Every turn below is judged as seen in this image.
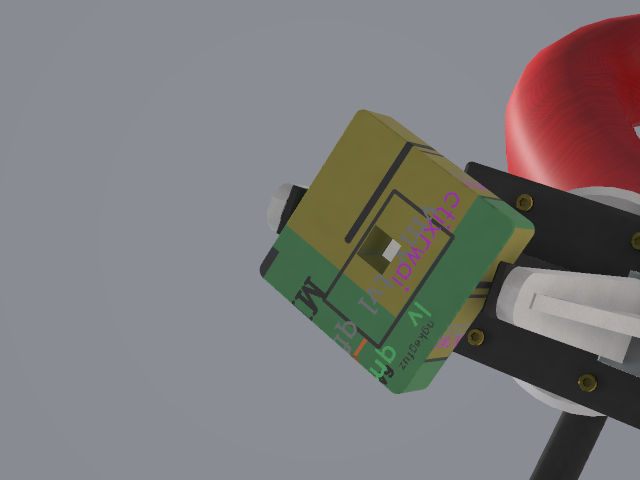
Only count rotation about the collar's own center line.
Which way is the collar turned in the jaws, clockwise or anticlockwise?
clockwise
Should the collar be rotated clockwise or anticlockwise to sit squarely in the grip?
anticlockwise
